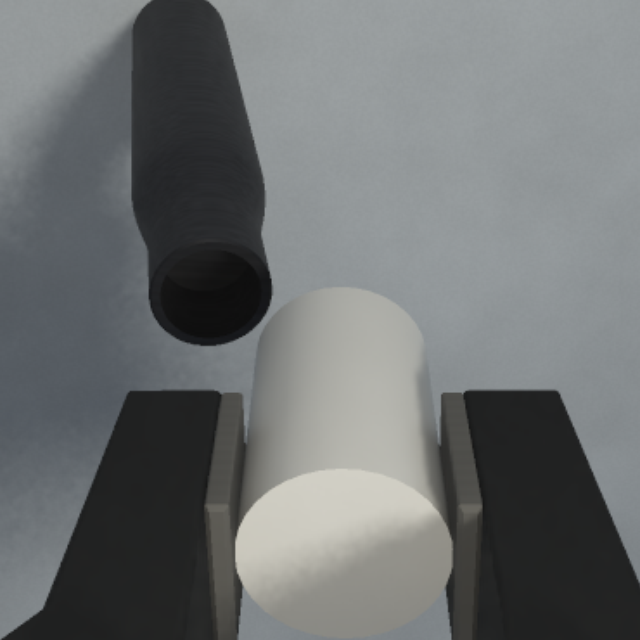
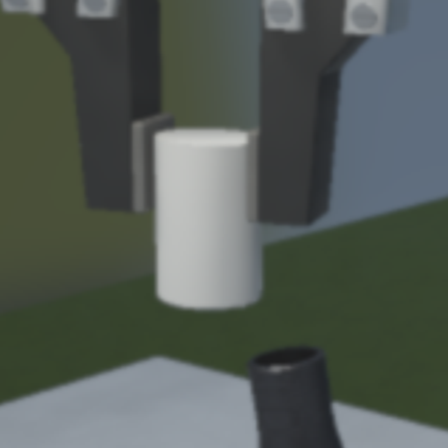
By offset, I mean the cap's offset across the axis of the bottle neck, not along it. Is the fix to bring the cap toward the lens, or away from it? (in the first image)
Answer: Toward the lens, 4.8 mm.

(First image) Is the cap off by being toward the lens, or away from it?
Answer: Away from the lens, 4.8 mm.

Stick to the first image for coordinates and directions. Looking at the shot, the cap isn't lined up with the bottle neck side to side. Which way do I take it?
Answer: Left

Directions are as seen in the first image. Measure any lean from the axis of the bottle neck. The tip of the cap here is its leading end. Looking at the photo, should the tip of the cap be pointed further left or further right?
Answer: It should be pointed further left.

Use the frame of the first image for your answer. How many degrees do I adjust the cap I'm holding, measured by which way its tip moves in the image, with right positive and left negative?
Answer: -9°

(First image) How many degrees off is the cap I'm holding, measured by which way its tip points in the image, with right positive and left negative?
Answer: 9°
